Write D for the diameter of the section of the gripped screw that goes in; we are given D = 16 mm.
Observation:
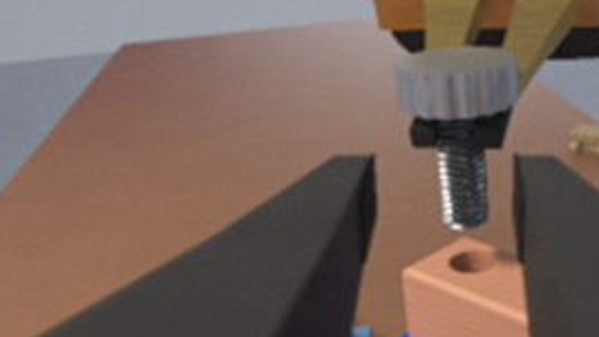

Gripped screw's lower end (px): [466, 220]
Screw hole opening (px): [472, 261]
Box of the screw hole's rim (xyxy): [448, 250, 496, 273]
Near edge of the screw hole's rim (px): [473, 273]
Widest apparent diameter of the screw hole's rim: 49 px
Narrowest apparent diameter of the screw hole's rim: 23 px
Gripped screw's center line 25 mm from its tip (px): [461, 151]
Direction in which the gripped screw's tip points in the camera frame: [0.06, 0.92, 0.39]
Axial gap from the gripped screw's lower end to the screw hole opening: 1.79 cm
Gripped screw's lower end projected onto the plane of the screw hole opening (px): [469, 267]
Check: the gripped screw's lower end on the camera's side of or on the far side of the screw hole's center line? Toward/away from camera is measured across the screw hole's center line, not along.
Camera's side
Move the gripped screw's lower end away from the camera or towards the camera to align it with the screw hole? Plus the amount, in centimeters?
0.43 cm away
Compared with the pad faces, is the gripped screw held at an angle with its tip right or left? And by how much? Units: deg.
0°
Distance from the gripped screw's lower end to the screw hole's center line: 0.45 cm
